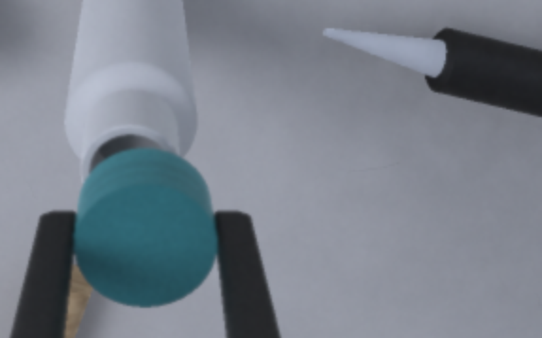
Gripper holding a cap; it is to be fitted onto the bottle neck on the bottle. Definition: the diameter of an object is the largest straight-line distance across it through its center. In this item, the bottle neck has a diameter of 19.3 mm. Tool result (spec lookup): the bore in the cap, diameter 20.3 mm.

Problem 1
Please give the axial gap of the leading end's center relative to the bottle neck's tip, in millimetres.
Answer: 11.0 mm

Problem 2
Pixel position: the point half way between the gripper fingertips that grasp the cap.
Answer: (145, 218)

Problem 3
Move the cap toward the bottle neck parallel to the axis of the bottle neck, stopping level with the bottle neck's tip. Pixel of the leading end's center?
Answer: (144, 174)

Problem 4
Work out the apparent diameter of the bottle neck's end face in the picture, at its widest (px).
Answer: 101 px

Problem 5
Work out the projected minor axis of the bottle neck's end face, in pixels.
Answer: 88 px

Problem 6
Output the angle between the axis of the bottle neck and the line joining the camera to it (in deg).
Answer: 30.5°

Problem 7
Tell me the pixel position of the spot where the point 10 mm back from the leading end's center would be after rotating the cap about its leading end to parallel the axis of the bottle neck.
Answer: (145, 239)

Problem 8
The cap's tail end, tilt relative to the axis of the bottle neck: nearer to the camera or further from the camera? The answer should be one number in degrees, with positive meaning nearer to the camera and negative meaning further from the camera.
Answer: -0.2

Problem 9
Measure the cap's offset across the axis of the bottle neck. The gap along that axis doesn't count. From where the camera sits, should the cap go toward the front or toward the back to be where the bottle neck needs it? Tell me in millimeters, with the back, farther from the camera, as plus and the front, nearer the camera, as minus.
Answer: -0.7 mm

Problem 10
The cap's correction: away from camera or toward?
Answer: Toward the camera.

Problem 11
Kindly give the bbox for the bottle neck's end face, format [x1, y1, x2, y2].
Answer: [80, 126, 180, 215]

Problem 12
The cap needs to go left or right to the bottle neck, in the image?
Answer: Left

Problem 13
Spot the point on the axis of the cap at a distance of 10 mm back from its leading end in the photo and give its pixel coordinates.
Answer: (145, 239)

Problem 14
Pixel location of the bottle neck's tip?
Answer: (130, 171)
